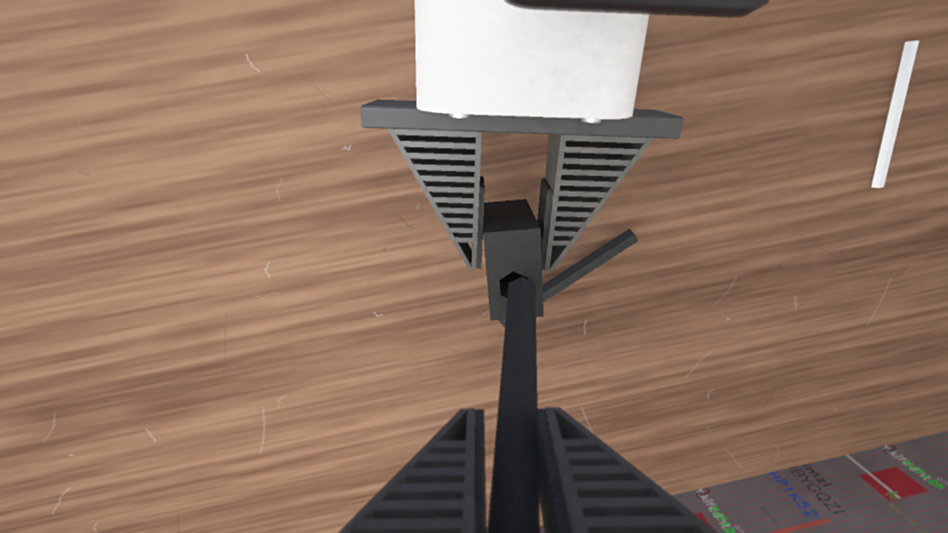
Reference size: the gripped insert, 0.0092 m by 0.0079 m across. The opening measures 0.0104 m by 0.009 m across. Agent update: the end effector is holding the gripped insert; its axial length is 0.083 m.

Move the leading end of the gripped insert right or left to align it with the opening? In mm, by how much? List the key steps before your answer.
Leading end at (521, 289), opening at (514, 286)
Gap along the axis ≈ 4.1 mm
Pushed straight in, it lands at (520, 284)
Its miss has a component of 6.9 px right
Scale that way ≈ 3.23 px/mm
Offset = 6.9 / 3.23 = 2.1 mm
Answer: 2.1 mm left

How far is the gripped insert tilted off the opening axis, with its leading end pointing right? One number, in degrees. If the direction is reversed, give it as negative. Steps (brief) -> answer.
Leading end at (521, 289)
50 mm back along its center line: (517, 413)
If it were straight, that would be at (544, 389)
The difference has a component of 31.6 px left
At about 4.98 px/mm, that's 31.6 / 4.98 = 6.3 mm
Its tail end leans asin(6.3 / 50) = 7° that way, so its leading end points right
Answer: 7

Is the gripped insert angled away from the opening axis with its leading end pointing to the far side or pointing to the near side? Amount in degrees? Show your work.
If it were straight, the gripped insert would be seen about 24° from end-on
It's seen about 30° from end-on
Its tail end leans 30 - 24 = 6° to the far side, so its leading end points to the near side
Answer: 6° to the near side
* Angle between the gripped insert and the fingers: 9°
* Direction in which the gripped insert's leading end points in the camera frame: [0.10, -0.46, 0.88]
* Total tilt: 9°
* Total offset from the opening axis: 2.2 mm
